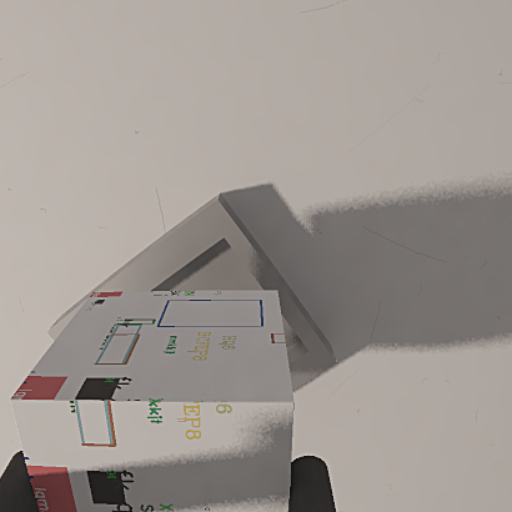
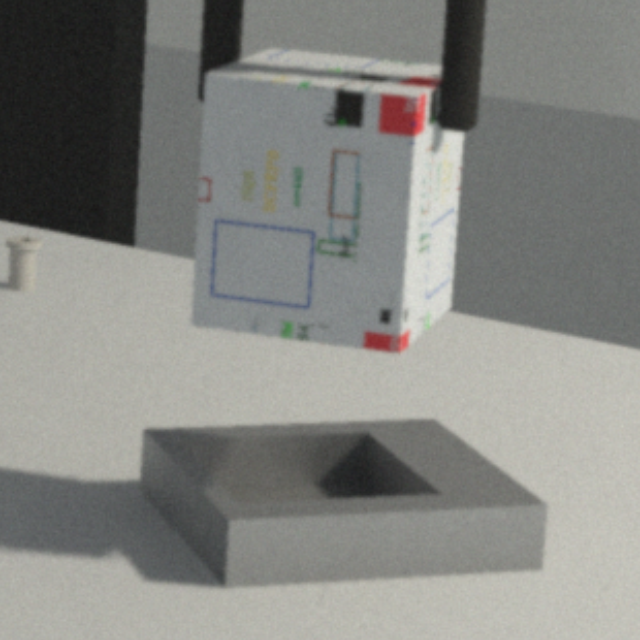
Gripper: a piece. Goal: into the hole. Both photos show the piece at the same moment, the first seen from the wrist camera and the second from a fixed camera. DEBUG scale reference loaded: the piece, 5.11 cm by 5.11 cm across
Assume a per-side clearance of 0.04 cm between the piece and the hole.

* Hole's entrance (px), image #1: [209, 336]
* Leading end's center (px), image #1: [187, 374]
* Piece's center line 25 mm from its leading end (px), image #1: [178, 419]
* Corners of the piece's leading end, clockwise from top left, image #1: [93, 292], [277, 290], [273, 447], [113, 445]
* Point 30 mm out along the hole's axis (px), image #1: [202, 374]
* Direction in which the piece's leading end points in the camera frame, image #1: [0.00, -0.43, 0.90]
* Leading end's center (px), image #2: [324, 316]
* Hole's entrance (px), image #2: [306, 466]
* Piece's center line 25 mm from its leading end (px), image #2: [330, 216]
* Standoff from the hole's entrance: 0.040 m
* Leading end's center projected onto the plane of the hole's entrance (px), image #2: [313, 473]
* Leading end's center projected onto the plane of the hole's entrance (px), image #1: [199, 323]
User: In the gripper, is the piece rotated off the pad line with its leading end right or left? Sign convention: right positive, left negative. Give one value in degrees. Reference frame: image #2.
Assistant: 0
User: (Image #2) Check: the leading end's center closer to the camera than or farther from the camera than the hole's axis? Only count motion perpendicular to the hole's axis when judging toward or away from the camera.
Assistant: Closer
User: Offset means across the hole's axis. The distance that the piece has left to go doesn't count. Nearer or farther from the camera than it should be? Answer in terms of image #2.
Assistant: nearer
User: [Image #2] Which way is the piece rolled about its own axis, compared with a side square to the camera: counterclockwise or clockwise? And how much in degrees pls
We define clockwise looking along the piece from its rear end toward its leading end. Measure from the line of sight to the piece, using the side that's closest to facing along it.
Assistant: 15° clockwise
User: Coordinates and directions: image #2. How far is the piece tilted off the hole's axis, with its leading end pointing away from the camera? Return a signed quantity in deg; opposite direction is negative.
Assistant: 0
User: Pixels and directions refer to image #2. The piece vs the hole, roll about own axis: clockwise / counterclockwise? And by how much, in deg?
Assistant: 36° clockwise
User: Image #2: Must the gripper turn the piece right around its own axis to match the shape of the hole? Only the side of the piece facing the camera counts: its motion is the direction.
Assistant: Yes
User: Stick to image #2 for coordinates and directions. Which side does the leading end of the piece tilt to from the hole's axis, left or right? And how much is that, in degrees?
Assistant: 0°
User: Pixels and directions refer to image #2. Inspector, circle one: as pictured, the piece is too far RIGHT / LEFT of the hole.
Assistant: Right
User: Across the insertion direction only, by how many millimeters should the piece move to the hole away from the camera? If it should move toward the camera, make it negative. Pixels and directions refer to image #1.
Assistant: +4 mm
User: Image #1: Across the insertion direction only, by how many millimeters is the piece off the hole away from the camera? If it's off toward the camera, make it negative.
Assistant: -4 mm
